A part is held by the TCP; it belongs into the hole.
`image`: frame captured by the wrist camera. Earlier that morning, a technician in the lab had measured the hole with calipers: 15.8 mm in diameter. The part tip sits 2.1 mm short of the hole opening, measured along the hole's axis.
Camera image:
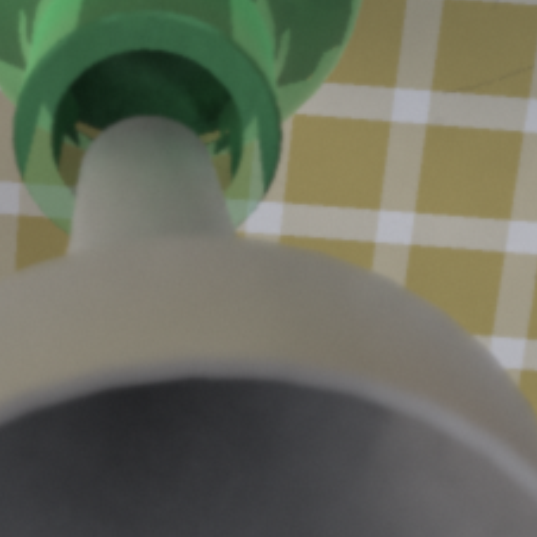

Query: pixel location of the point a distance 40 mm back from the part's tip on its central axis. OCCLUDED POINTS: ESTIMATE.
x=175, y=507
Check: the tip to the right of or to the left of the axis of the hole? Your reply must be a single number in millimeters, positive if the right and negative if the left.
+0.2
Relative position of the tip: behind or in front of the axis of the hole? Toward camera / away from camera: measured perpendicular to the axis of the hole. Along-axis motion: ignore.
behind
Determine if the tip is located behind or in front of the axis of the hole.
behind
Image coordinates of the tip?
x=146, y=178
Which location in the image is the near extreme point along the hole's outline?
x=153, y=49
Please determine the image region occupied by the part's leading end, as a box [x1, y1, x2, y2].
[79, 116, 213, 238]
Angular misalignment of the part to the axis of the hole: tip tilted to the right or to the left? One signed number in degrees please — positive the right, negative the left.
-4
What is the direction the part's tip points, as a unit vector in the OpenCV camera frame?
[-0.07, -0.26, 0.96]
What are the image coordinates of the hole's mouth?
x=147, y=139
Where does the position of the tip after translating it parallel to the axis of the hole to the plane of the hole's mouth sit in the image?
x=147, y=166
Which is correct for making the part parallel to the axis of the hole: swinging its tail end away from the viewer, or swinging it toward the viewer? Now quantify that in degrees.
0°
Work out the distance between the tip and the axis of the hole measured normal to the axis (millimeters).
2.4 mm
